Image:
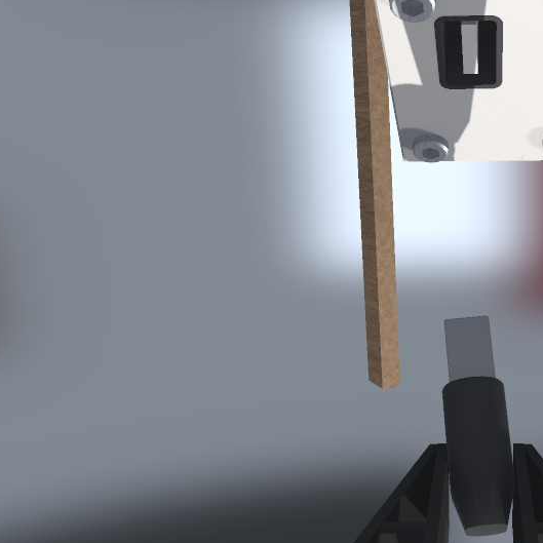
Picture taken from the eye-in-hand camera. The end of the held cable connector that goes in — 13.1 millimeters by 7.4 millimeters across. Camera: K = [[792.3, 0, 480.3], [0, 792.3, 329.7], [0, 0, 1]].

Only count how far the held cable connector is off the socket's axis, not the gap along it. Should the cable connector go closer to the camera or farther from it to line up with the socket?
Closer
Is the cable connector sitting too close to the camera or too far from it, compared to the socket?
Too far
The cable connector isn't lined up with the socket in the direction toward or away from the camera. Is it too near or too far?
Too far
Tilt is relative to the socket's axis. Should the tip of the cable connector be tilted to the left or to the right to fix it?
The tip should be tilted to the right.
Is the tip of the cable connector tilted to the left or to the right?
The tip is tilted to the left.
